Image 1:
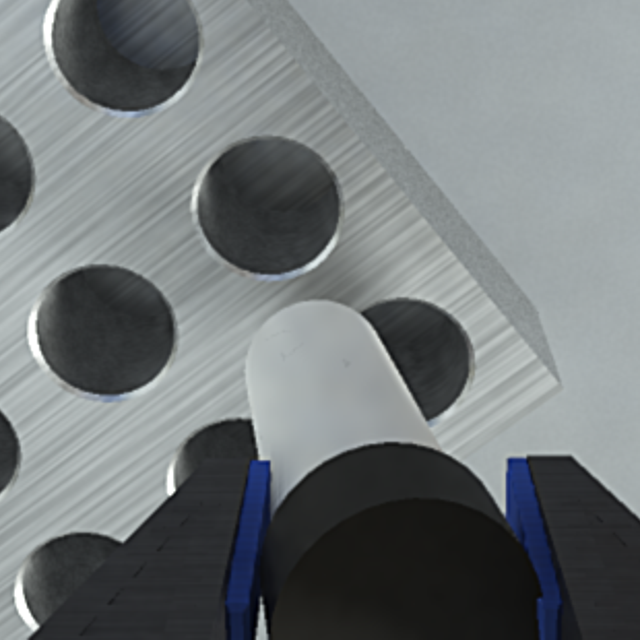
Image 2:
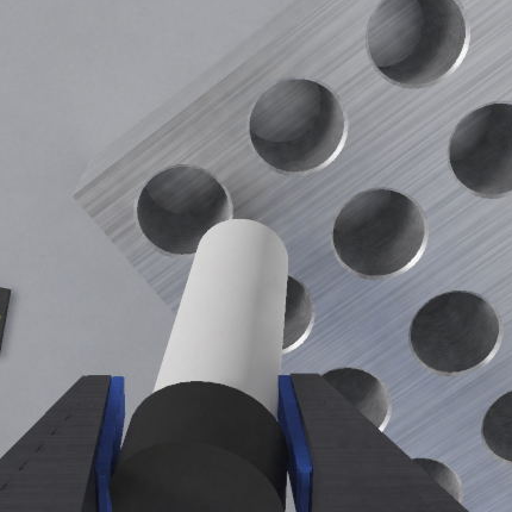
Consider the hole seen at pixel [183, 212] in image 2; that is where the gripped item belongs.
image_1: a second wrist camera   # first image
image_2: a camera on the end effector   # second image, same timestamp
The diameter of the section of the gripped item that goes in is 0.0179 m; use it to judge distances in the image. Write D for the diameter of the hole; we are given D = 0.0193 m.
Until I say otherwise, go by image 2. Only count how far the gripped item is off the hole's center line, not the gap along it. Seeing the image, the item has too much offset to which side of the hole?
The right
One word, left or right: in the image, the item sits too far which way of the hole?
right
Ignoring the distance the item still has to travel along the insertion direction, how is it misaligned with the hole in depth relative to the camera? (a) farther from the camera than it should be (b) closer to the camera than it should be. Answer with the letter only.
a
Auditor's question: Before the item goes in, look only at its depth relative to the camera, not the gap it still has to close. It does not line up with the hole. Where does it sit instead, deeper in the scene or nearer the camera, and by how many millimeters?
Deeper in the scene, 6.8 mm
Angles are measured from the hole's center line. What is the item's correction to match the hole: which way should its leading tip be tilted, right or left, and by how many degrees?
Left, 10 degrees
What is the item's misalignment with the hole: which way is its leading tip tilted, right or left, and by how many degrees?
Right, 10 degrees
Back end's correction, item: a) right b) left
a
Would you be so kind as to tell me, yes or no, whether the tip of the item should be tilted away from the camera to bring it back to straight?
Yes
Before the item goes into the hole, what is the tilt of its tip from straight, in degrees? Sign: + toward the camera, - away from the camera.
+6°
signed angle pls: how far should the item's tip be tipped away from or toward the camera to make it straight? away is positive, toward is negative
+6°
